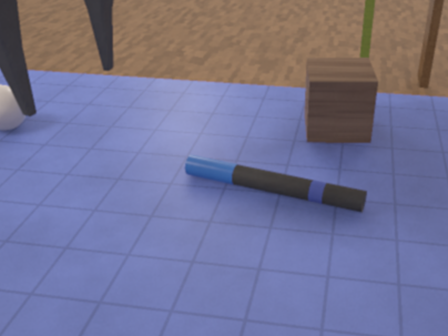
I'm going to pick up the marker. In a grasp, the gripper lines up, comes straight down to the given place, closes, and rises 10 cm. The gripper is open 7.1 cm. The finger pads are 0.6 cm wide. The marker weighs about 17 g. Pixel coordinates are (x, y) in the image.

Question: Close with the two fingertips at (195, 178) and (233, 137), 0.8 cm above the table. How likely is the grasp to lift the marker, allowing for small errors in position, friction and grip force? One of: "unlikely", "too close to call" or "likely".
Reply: too close to call
